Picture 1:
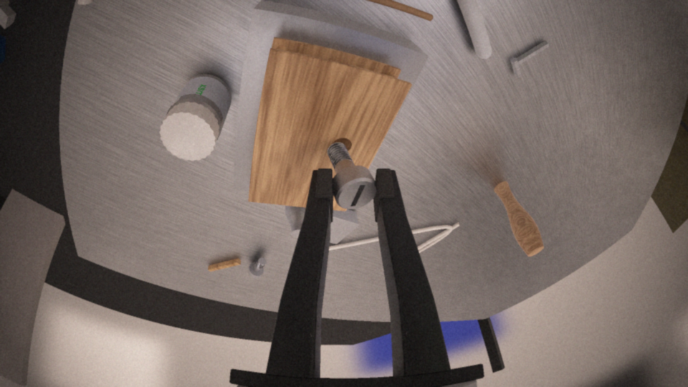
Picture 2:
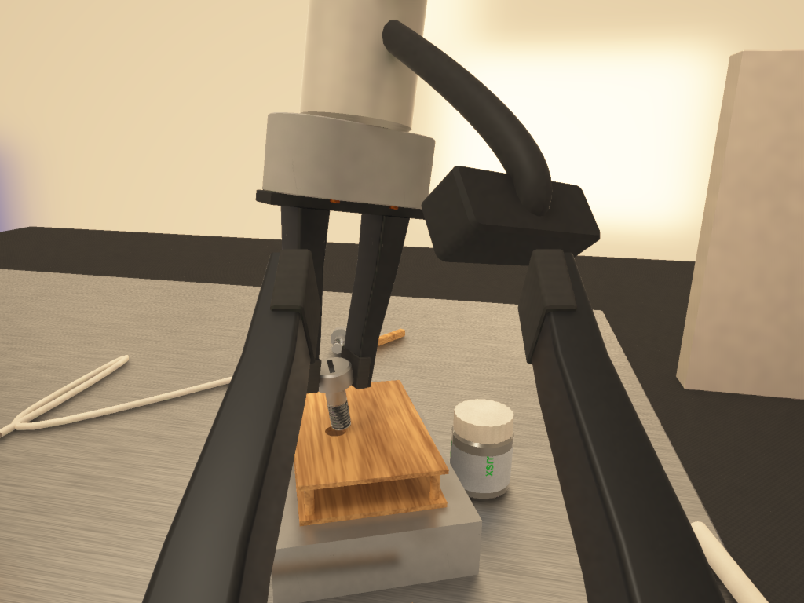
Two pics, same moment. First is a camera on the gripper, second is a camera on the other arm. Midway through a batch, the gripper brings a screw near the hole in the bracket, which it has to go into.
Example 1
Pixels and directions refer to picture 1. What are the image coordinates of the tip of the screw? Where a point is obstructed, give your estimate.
(336, 149)
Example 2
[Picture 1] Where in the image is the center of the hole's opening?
(342, 145)
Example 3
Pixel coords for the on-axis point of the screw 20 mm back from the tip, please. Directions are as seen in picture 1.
(346, 170)
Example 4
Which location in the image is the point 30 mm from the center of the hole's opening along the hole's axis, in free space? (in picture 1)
(349, 180)
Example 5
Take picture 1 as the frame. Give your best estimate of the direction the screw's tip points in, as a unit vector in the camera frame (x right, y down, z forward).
[-0.30, -0.71, 0.64]
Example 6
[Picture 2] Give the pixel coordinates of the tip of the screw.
(341, 425)
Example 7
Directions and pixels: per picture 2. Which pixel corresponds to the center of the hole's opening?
(335, 430)
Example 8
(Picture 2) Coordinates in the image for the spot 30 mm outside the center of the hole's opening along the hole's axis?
(335, 383)
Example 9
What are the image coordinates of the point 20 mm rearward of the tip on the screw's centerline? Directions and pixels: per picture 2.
(336, 395)
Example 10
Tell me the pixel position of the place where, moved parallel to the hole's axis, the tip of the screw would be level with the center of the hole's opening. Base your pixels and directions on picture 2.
(341, 428)
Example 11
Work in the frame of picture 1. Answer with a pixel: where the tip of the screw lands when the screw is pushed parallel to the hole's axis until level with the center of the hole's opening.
(335, 147)
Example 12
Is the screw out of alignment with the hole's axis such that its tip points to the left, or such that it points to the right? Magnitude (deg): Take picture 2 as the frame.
8 degrees right
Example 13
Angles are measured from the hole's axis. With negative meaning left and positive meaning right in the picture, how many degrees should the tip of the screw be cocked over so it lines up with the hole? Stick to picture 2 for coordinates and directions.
-8°
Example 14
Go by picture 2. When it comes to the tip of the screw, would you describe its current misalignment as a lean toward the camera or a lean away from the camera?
Away
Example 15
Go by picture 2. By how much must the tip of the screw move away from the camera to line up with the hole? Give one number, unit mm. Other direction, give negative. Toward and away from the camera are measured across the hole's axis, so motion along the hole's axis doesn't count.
-2
